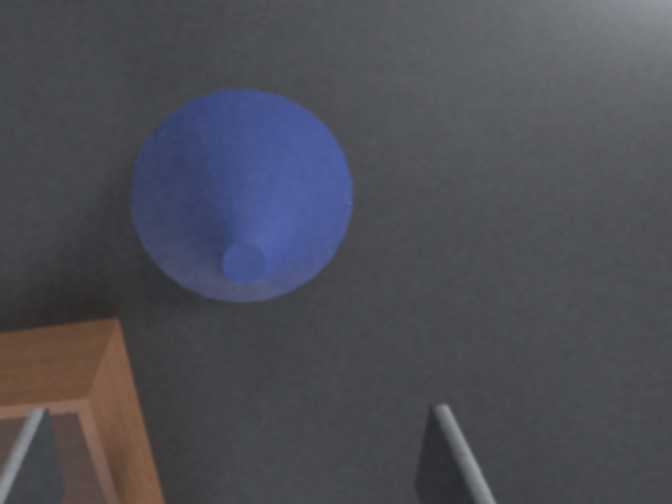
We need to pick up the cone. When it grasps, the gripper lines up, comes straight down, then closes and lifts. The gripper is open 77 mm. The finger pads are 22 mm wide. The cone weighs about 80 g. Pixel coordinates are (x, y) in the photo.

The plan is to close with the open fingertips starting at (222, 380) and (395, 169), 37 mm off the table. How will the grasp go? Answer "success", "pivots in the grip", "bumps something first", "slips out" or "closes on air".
slips out
